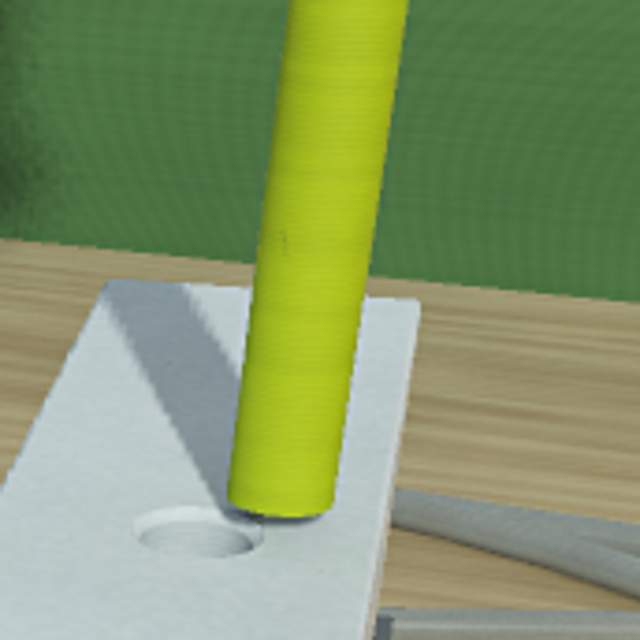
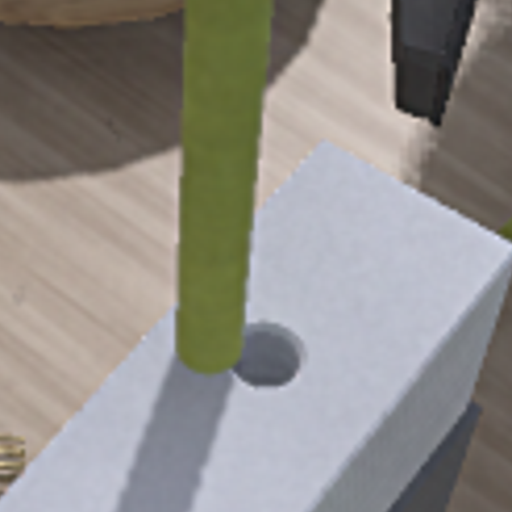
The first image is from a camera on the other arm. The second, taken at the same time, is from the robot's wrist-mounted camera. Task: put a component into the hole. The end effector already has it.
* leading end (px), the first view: (279, 498)
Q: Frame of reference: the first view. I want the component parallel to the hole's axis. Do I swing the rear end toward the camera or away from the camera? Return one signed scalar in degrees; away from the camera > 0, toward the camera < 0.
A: -3
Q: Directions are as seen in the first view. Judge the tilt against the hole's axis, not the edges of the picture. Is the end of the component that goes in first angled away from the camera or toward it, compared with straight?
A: toward
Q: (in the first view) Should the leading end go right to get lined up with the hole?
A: no
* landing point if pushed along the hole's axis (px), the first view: (277, 518)
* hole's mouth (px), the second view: (265, 355)
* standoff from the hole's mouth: 1 mm
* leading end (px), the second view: (208, 346)
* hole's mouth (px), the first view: (196, 531)
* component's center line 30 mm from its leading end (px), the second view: (223, 100)
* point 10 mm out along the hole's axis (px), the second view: (278, 281)
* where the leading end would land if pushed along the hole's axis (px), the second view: (207, 355)
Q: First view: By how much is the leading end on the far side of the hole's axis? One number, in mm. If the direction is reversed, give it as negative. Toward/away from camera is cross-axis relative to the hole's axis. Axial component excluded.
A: 3
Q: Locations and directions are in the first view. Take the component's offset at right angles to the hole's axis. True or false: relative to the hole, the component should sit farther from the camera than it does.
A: False
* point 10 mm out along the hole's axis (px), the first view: (213, 365)
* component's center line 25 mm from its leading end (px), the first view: (341, 52)
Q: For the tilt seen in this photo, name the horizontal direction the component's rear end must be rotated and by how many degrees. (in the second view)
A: Right, 2°
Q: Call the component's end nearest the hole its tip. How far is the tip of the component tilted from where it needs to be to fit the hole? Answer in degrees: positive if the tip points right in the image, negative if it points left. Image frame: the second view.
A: +2°
